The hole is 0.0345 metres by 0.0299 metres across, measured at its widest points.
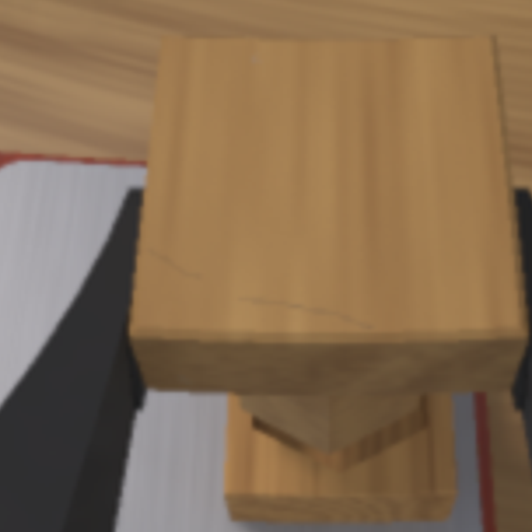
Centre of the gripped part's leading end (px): (329, 366)
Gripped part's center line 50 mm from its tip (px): (329, 240)
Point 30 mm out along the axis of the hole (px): (341, 321)
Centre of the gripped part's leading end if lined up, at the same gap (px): (340, 365)
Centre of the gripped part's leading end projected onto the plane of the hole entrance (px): (329, 386)
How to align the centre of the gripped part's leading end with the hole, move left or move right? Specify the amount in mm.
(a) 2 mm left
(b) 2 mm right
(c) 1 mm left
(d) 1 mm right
b
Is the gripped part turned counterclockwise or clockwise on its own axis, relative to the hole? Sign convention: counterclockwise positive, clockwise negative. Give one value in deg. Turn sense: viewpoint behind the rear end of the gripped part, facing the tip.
0
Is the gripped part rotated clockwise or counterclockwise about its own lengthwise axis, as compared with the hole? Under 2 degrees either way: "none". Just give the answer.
none
